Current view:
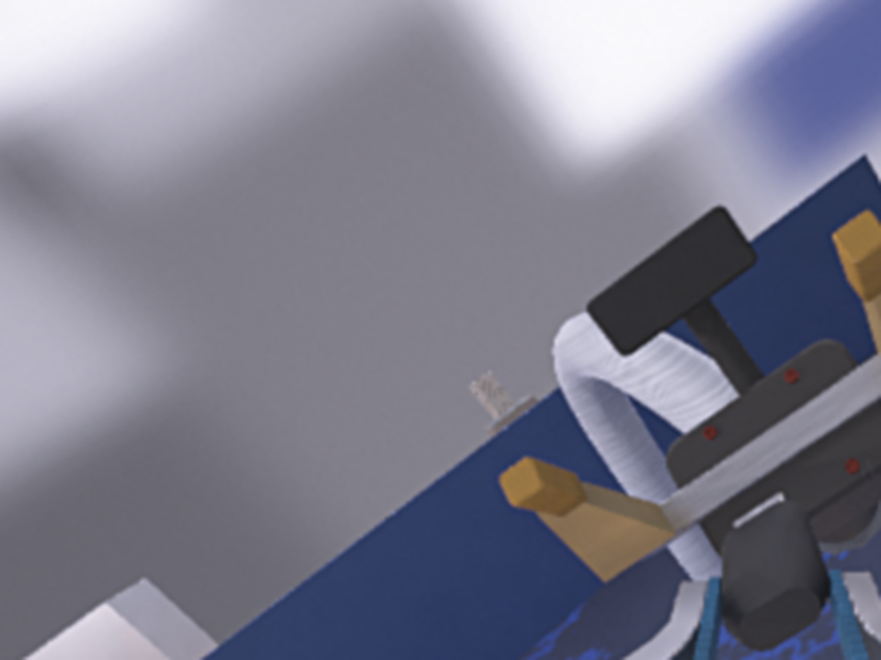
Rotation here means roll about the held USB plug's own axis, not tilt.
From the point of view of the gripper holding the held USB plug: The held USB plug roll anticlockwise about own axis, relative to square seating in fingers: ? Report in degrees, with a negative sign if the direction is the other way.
30
